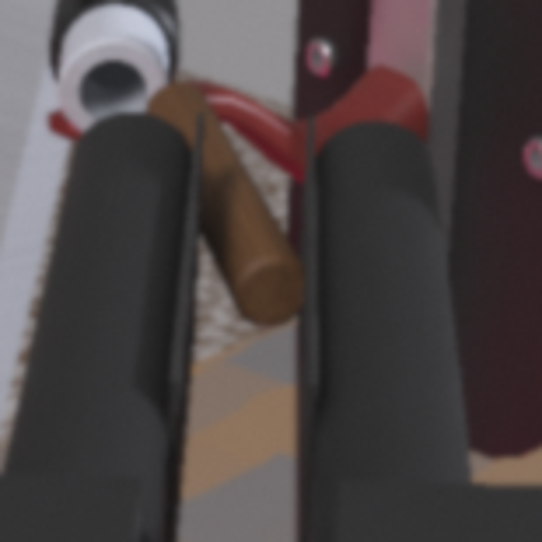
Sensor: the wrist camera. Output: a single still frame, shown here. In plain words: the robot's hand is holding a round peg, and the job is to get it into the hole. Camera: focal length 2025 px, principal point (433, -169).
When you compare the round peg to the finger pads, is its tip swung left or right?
left

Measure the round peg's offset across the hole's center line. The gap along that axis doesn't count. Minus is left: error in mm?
6 mm

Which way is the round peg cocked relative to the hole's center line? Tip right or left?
left
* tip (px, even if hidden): (175, 110)
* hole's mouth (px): (112, 91)
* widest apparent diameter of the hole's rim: 69 px
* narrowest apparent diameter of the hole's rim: 64 px
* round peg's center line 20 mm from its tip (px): (216, 186)
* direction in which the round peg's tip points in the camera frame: [-0.31, -0.22, 0.93]
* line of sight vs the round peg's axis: 23°
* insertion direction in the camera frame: [-0.14, -0.23, 0.96]
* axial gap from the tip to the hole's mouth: 5 mm
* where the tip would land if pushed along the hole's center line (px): (175, 94)
